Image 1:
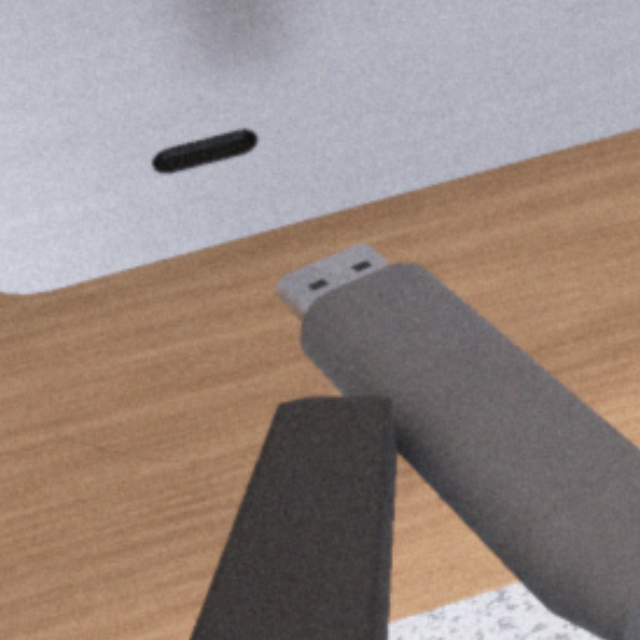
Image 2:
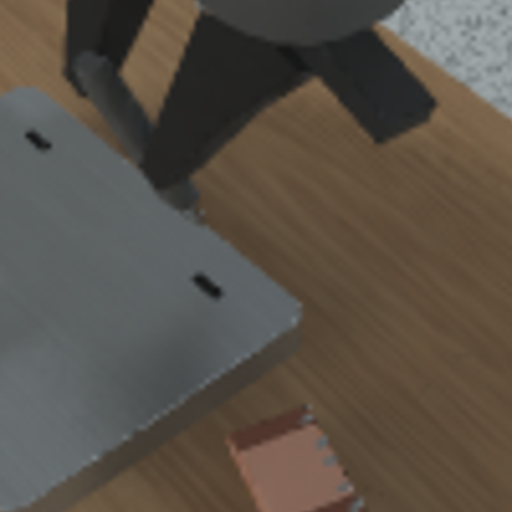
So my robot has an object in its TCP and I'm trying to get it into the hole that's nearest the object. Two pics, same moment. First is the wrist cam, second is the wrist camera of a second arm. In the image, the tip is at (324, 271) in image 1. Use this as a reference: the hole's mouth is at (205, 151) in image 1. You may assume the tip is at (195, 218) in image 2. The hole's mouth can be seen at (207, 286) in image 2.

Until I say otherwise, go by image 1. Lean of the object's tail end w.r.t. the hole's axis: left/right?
right

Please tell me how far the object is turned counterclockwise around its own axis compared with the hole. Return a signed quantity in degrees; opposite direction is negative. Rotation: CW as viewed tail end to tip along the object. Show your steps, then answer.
Across its tip, its midline runs from (275, 292) to (371, 251)
Matched to the hole, that would run from (275, 292) to (371, 251)
So it's rolled about 0°
Answer: 0

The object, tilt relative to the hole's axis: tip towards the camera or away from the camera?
away

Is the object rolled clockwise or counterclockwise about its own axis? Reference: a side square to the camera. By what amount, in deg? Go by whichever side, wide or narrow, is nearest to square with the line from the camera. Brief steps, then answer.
Across its tip, its midline runs from (275, 292) to (371, 251)
Square to the camera, that would run from (286, 311) to (361, 232)
So it's rolled about 29° clockwise
Answer: 29° clockwise

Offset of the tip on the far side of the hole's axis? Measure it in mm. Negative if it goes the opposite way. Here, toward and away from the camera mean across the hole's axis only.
3.5

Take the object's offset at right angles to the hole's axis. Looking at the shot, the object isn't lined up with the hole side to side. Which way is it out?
Right

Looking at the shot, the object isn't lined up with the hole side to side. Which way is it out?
Right
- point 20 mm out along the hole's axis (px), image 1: (269, 331)
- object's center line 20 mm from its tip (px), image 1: (451, 392)
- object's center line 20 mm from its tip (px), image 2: (150, 153)
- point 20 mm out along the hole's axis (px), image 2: (199, 215)
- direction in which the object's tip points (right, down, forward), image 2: [0.33, 0.70, 0.63]
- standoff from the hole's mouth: 13.5 mm
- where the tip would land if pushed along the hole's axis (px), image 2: (201, 265)
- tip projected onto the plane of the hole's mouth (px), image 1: (277, 157)

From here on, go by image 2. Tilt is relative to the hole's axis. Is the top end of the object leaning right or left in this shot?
Left.

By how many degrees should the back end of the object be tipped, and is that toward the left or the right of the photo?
20°, toward the right.
